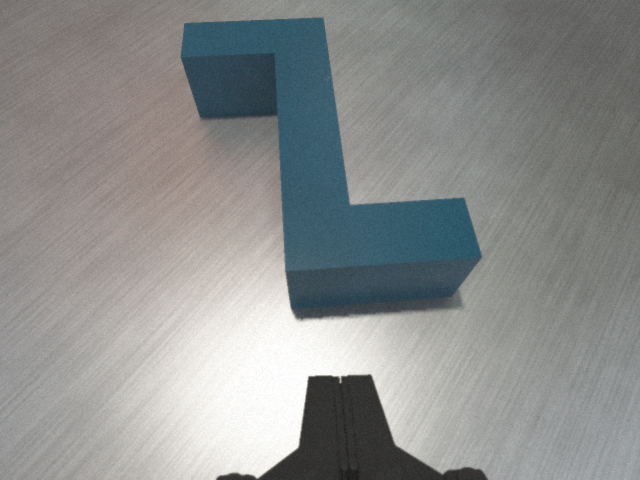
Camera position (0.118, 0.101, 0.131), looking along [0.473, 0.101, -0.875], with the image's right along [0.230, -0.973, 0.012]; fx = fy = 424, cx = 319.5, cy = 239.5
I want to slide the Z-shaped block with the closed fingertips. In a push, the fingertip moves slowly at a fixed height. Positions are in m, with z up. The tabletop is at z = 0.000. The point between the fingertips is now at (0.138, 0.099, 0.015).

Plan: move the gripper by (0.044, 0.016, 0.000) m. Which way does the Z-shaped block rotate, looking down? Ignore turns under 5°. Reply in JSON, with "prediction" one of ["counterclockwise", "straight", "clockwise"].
{"prediction": "straight"}

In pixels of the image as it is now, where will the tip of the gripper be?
(320, 235)

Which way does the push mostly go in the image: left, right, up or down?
up

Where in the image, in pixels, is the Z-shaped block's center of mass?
(308, 150)
